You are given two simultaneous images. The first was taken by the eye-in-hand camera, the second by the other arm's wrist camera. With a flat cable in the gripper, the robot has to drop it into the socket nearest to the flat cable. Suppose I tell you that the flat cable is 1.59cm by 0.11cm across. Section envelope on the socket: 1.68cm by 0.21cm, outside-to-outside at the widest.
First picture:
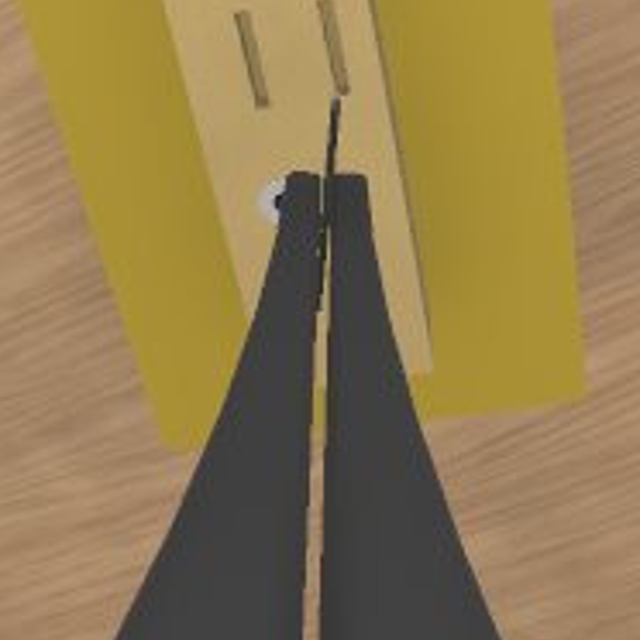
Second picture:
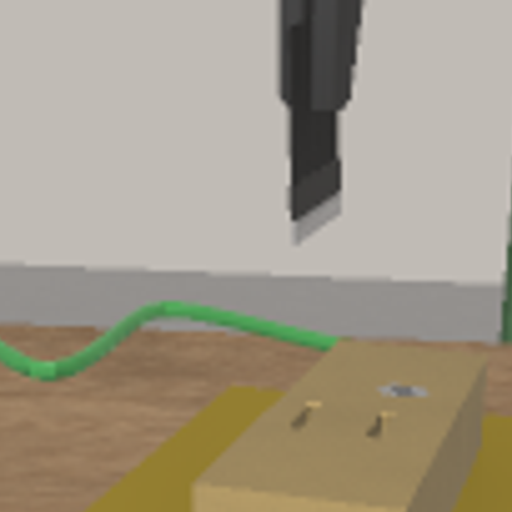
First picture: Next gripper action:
Swing the flat cable's rear end 13° to the far side, pivoting on its tip. Turn it 15° counterclockwise, as seen from its rear end. Then guide it straight in.

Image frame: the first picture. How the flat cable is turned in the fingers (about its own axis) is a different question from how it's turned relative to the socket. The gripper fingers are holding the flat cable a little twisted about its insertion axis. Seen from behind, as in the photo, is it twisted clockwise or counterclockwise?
Clockwise

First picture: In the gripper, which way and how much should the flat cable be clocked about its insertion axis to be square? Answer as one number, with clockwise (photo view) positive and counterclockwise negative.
-4°
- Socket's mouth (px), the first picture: (334, 48)
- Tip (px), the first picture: (331, 149)
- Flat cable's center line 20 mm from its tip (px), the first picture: (327, 197)
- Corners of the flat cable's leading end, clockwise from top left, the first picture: (332, 91), (340, 92), (329, 207), (321, 206)
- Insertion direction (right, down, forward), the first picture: [0.05, -0.52, 0.85]
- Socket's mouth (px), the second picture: (303, 416)
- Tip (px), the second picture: (316, 228)
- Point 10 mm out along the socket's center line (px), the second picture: (307, 357)
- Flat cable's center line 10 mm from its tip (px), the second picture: (315, 171)
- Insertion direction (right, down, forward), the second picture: [-0.05, 0.98, 0.18]
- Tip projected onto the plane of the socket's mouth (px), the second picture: (304, 416)
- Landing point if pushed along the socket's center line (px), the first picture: (333, 48)
